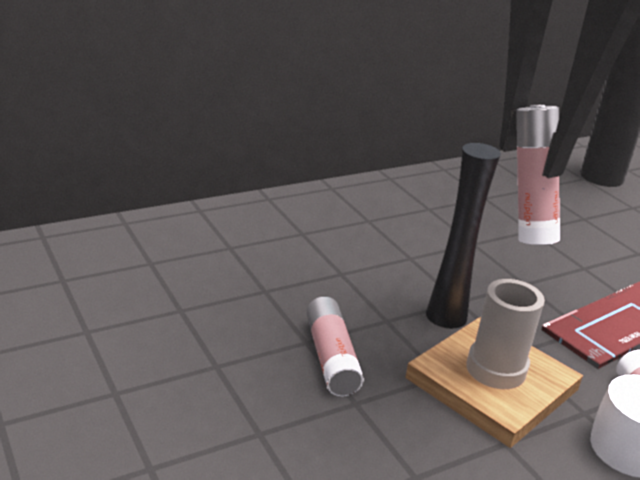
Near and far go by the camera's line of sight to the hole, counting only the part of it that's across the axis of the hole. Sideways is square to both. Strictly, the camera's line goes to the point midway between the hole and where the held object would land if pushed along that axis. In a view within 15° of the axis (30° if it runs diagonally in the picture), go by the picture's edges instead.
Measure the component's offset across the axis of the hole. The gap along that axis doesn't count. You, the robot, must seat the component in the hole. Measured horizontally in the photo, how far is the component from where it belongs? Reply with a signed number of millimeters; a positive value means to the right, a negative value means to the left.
+4.4 mm

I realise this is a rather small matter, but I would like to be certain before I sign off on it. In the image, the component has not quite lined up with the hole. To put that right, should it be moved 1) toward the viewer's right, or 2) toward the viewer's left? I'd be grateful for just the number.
2

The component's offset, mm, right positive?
4.4 mm

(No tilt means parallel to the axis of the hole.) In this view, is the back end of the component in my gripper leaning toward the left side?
Yes

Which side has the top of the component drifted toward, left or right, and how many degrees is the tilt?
Left, 14.9°

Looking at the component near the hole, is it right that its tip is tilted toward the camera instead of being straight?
Yes

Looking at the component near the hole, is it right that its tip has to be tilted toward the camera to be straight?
No

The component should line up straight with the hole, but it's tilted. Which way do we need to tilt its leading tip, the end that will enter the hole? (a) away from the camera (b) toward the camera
a
